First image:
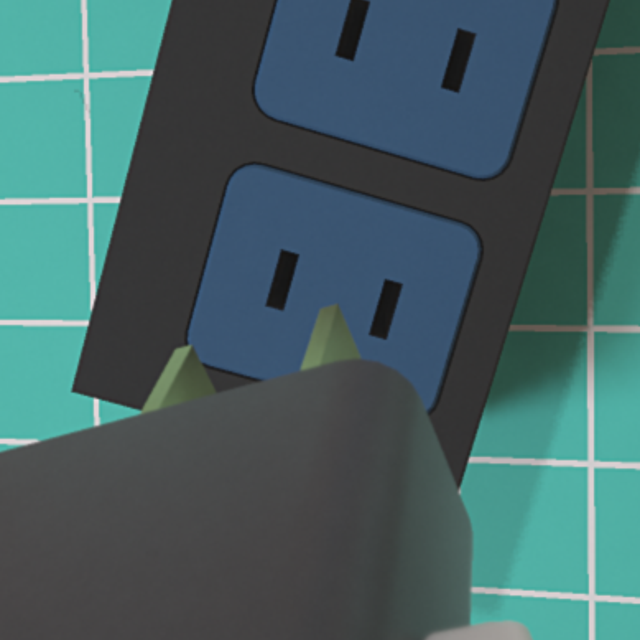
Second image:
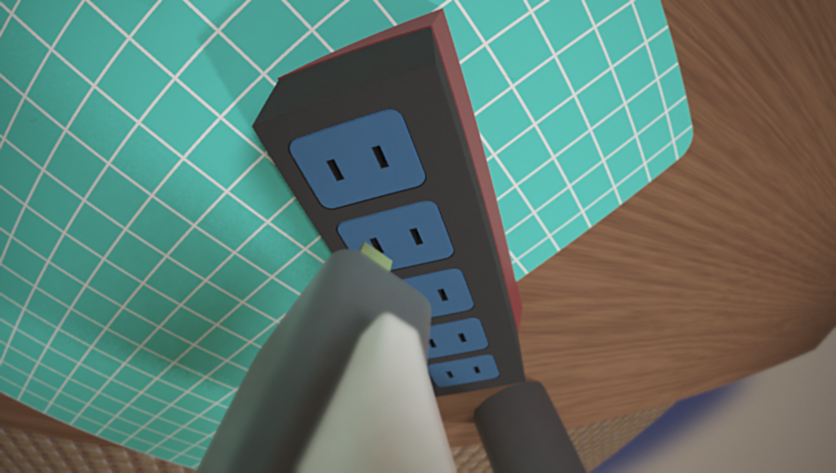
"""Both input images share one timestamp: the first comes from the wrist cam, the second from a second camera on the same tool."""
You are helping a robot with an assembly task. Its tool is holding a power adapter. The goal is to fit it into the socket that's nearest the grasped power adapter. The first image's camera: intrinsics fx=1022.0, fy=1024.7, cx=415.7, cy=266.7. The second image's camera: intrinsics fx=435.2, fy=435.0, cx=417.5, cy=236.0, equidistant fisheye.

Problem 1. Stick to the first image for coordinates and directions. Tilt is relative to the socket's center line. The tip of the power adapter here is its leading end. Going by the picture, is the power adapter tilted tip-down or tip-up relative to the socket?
tip-up
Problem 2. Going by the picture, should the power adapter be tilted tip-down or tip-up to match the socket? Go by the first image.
tip-down
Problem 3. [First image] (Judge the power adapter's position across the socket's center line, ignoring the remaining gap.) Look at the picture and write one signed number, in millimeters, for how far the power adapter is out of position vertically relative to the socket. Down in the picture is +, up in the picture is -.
-1.1 mm
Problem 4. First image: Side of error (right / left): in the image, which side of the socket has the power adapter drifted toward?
Left
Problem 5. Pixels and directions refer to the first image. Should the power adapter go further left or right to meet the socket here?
right
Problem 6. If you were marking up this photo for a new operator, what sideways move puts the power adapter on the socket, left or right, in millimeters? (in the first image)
Right, 3.5 mm
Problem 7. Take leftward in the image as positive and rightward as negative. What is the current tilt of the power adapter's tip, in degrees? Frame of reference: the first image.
-6°
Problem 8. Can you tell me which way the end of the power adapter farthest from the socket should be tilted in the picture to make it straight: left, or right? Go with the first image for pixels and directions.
Right
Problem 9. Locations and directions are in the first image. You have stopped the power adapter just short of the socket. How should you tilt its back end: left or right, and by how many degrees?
Right, 6°
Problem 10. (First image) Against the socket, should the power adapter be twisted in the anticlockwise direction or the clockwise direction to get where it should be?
clockwise
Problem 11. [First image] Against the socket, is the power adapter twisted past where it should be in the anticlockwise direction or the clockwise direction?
anticlockwise
